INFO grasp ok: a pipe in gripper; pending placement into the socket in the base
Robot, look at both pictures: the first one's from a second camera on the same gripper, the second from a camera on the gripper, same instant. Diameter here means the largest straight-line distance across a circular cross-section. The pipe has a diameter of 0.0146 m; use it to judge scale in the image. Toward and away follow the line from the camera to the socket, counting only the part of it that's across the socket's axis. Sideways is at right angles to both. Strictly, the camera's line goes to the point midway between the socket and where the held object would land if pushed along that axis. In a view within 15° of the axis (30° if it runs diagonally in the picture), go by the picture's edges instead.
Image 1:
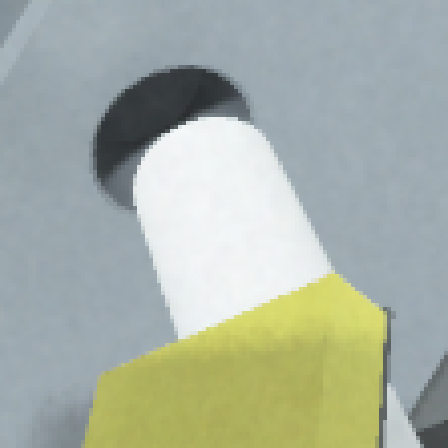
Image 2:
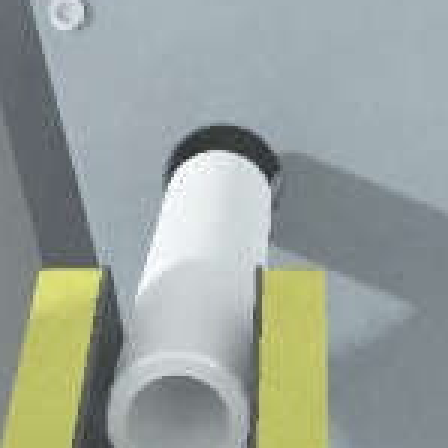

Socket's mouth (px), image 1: (176, 144)
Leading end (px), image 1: (206, 180)
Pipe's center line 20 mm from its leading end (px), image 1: (254, 298)
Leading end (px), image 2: (219, 200)
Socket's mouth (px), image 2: (223, 182)
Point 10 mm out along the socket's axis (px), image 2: (218, 205)
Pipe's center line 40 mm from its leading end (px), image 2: (188, 367)
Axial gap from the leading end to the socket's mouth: 9.4 mm
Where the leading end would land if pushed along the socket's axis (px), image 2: (224, 179)
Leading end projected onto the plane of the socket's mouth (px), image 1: (180, 141)

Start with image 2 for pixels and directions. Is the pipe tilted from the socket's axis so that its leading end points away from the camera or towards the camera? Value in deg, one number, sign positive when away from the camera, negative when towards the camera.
-6.1

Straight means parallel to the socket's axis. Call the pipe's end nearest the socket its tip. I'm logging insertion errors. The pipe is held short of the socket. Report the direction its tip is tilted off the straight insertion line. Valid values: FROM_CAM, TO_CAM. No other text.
TO_CAM
